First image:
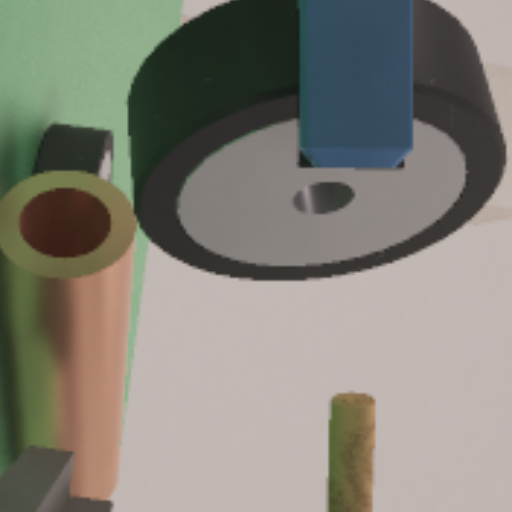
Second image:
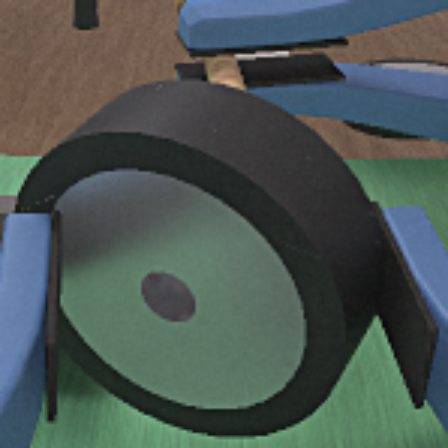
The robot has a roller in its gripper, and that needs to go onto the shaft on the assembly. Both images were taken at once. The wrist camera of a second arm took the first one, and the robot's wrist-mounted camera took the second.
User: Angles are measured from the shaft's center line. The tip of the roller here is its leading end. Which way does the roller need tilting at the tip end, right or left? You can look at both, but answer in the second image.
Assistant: Left

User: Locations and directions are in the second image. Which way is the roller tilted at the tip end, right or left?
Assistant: Right

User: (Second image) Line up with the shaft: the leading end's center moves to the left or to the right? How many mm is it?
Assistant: right, 6.3 mm

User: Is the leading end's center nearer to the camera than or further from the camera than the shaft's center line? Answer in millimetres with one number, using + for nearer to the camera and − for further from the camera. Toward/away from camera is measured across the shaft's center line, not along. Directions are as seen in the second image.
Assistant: -1.8

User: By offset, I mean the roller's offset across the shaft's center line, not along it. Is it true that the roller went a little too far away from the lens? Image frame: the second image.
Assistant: Yes
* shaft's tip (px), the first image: [353, 396]
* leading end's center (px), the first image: [323, 198]
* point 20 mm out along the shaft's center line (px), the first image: [355, 235]
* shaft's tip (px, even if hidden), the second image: [241, 132]
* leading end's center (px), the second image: [222, 233]
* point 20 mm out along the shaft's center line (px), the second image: [259, 195]
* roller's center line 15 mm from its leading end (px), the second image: [169, 296]
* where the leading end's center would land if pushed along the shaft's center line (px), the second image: [204, 152]
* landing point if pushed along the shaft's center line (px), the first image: [321, 387]

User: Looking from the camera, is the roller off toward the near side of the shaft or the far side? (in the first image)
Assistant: Far side

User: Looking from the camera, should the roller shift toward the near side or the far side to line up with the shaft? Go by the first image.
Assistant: Near side
